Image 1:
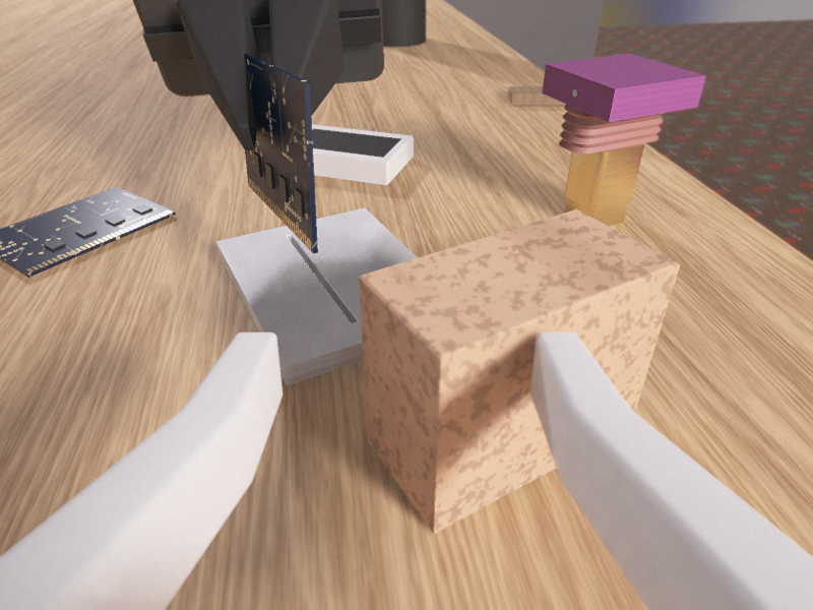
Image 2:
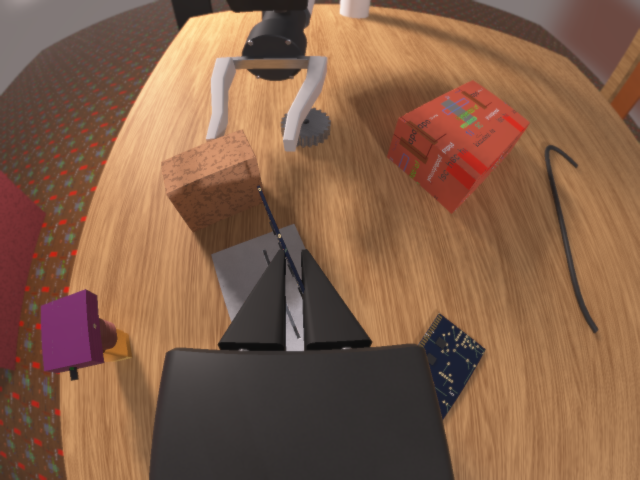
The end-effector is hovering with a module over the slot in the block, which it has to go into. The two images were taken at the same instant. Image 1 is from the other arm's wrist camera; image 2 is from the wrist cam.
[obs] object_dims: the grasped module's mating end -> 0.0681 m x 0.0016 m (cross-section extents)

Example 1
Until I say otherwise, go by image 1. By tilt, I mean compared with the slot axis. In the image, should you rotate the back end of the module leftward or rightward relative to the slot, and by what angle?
Leftward, 3°
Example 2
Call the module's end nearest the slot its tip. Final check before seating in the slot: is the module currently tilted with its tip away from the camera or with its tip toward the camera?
It is tilted with its tip 5° toward the camera.
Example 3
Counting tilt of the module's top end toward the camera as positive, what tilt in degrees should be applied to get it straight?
5°
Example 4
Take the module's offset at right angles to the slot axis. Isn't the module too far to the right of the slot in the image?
No
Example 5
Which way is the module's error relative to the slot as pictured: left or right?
Left
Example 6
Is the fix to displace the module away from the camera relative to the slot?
Yes
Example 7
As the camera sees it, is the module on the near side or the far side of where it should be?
the near side
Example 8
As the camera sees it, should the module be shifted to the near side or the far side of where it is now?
the far side
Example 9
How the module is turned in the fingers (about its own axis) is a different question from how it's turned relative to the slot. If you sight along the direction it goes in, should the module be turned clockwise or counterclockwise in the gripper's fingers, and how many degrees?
Clockwise, 22 degrees
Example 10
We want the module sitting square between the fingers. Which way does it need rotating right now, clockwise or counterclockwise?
It needs rotating clockwise, by 22°.
